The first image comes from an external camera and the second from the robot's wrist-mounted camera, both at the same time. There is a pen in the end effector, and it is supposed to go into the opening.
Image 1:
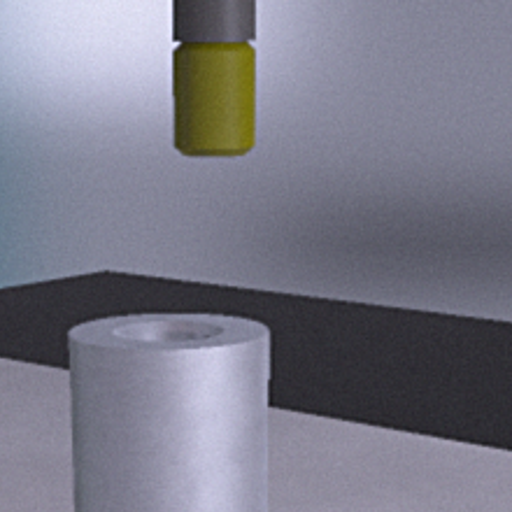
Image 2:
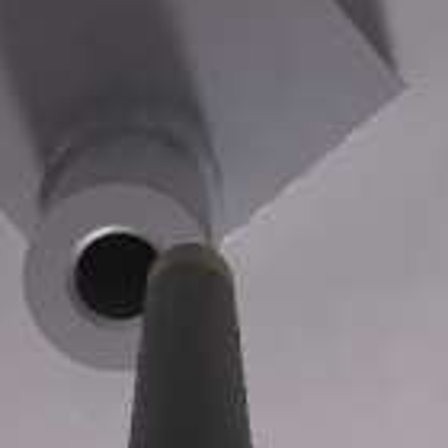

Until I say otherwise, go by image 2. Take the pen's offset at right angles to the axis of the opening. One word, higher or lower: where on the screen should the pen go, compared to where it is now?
lower
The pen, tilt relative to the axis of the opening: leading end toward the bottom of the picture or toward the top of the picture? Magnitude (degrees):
0°
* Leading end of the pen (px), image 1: [214, 154]
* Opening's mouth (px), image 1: [168, 330]
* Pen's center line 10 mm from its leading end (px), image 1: [214, 67]
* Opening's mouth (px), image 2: [119, 278]
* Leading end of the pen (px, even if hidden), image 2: [190, 284]
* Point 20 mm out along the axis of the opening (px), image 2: [112, 316]
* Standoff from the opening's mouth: 20 mm
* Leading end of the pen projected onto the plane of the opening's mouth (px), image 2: [190, 249]
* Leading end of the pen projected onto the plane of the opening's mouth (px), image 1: [215, 319]
